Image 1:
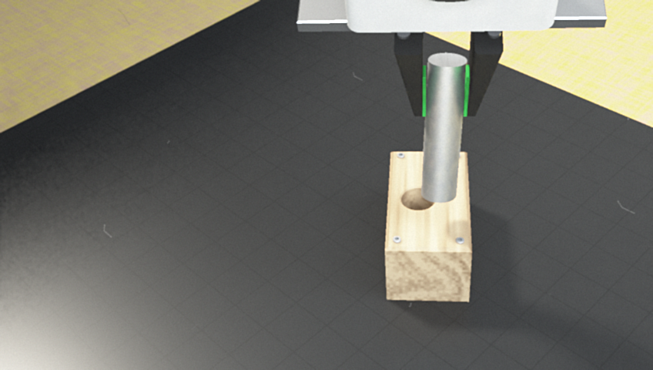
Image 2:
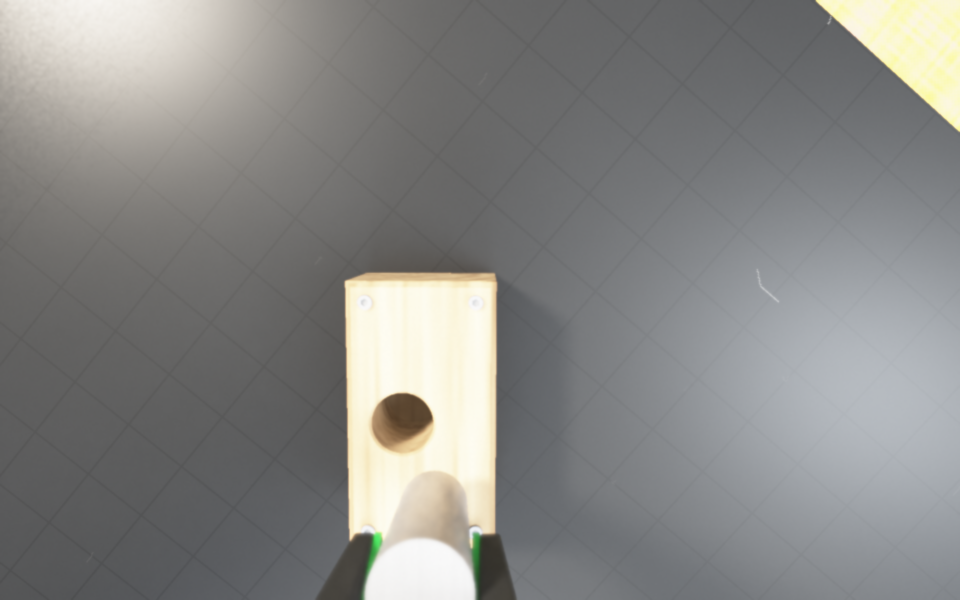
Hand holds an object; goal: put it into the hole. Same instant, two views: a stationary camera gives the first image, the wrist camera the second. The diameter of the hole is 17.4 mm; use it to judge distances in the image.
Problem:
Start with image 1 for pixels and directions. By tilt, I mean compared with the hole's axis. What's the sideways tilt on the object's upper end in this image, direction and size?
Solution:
Right, 2°

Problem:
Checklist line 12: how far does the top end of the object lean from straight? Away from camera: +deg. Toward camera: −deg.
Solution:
11°

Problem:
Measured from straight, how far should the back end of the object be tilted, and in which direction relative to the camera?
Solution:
11°, toward the camera

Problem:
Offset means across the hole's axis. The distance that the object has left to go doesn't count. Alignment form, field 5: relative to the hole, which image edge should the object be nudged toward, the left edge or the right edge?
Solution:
Left edge

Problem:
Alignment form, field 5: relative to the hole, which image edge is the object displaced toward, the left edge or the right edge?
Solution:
Right edge

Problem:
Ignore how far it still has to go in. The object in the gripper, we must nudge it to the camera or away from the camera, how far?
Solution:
Away from the camera, 15.9 mm.

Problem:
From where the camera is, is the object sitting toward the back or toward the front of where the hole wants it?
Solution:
front
